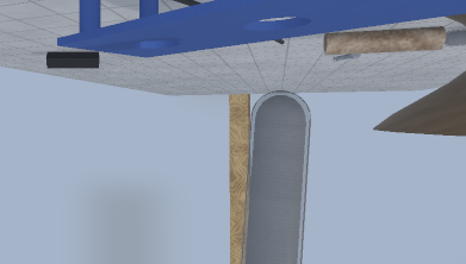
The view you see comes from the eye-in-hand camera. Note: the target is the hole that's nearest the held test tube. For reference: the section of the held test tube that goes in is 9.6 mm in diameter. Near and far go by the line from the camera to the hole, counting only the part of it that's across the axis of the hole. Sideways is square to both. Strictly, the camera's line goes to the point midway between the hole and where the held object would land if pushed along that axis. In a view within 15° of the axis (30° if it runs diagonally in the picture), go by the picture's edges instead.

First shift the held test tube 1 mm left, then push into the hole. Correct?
No. Swing the held test tube's back end 4° right and 3° away from the camera, pivoting on its tip. Then make that move, and push it straight in.
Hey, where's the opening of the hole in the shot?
(276, 24)
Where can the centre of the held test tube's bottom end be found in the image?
(281, 91)
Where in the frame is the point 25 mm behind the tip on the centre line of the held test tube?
(272, 231)
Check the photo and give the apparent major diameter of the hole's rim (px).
68 px
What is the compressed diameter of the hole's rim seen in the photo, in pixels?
12 px
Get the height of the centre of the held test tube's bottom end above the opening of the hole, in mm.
12 mm
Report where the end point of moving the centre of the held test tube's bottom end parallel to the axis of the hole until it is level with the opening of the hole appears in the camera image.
(281, 24)
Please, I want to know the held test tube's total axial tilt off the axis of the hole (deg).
5°
